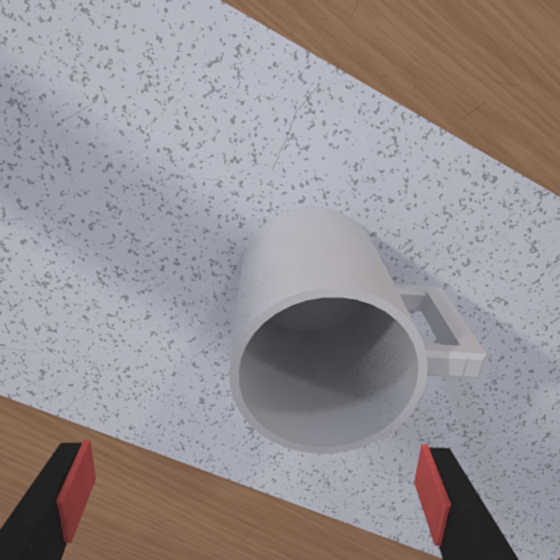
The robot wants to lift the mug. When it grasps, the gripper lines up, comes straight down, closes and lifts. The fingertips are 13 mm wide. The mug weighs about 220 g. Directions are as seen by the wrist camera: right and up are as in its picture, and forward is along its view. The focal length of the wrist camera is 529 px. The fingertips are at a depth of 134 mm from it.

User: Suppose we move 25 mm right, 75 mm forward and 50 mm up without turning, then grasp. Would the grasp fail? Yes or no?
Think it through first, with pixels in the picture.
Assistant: Open fingertips: (225, 266) and (431, 271)
Their height above the table: 68 mm
Way in: clear.
The fingers overlap it by 28 mm from their tips.
They meet a corner or a slope.
That's too steep for friction to hold.
Answer: Yes
